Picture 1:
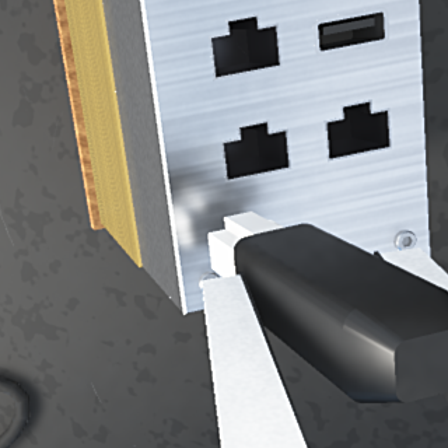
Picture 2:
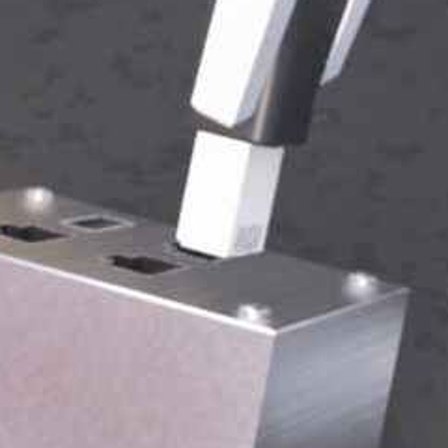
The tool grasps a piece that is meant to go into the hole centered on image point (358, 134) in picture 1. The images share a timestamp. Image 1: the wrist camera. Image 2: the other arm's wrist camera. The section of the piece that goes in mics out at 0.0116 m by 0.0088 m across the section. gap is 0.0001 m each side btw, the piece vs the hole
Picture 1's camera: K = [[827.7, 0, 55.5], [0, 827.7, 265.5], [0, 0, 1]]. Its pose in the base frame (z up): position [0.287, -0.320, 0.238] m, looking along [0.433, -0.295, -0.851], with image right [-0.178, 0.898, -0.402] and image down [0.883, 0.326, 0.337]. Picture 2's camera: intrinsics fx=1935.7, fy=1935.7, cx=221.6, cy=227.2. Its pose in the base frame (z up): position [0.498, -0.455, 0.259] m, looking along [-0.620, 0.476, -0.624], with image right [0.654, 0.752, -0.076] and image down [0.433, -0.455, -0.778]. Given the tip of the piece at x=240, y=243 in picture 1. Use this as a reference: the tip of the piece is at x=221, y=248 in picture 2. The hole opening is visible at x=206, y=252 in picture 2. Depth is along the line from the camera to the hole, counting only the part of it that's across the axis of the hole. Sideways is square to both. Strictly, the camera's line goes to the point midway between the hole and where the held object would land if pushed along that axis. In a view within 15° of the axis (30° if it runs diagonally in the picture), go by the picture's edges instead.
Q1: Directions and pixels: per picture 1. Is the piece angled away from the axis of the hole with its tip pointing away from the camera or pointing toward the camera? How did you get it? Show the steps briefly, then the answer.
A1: If it were straight, the piece would be seen about 25° from end-on
It's seen about 27° from end-on
Its tail end leans 27 - 25 = 2° away from the camera, so its tip points toward the camera
=> Toward
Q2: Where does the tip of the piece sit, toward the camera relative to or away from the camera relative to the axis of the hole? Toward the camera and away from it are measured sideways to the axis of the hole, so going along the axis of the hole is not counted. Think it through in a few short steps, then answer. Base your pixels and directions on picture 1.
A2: Picture 1: tip at x=240, y=243, hole at x=358, y=134
Picture 2: tip at x=221, y=248, hole at x=206, y=252
Let g be the gap along the axis, d the offset away from picture 1's camera, and s the offset downward in picture 1
s ≈ 25.9 mm
In picture 1 it looks -13.4 mm out along the axis: 0.48 g + 0.87 d - 0.15 s = -13.4
In picture 2 it looks 0.8 mm out along the axis: 0.98 g + 0.1 d - 0.15 s = 0.8
Solving: g = 6.2 mm, d = -14.4 mm
=> Toward
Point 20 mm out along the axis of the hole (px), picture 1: x=418, y=149
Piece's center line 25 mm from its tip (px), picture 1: x=304, y=284
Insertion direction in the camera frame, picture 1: [-0.14, -0.27, 0.95]
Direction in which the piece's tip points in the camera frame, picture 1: [-0.17, -0.27, 0.95]
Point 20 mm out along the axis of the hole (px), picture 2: x=230, y=118
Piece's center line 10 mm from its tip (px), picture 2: x=237, y=174
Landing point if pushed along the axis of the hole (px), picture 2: x=213, y=295
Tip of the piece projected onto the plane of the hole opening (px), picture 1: x=228, y=235
